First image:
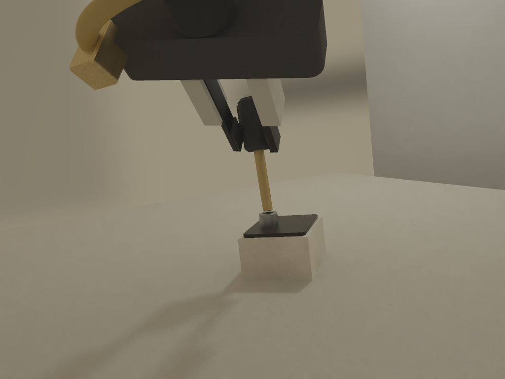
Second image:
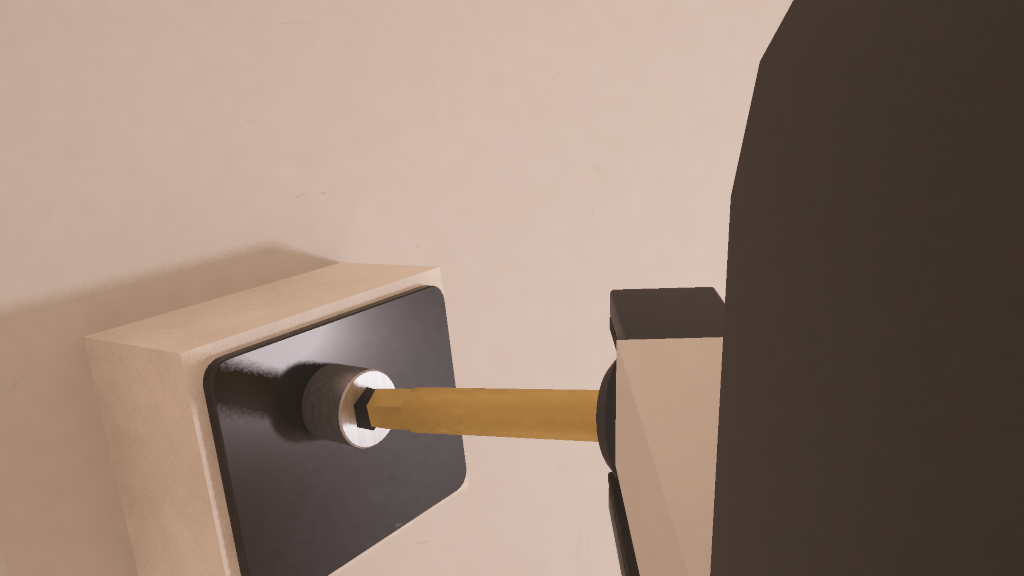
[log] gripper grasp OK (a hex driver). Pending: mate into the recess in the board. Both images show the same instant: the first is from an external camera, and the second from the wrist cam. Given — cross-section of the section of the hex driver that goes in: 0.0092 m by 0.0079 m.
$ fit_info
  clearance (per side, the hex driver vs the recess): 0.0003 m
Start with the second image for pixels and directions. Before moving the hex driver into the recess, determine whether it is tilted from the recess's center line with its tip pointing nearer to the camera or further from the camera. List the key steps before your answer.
If it were straight, the hex driver would be seen about 45° from end-on
It's seen about 49° from end-on
Its tail end leans 49 - 45 = 4° further from the camera, so its tip points nearer to the camera
Final answer: nearer
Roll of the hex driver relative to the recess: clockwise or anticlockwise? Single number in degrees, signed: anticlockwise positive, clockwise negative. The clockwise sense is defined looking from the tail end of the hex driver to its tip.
2
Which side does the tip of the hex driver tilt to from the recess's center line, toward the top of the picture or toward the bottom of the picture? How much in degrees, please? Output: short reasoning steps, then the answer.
Tip at (379, 408)
50 mm back along its center line: (593, 415)
If it were straight, that would be at (580, 447)
The difference has a component of 34.1 px toward the top of the picture
At about 5.75 px/mm, that's 34.1 / 5.75 = 5.9 mm
Its tail end leans asin(5.9 / 50) = 7° that way, so its tip points toward the bottom of the picture
Final answer: down, 7 deg
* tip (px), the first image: (267, 210)
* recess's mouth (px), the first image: (268, 213)
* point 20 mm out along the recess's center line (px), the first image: (265, 191)
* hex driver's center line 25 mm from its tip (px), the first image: (263, 183)
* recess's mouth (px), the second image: (370, 408)
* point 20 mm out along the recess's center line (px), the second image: (441, 422)
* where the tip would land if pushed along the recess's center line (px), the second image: (372, 407)
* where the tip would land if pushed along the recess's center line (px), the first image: (268, 212)
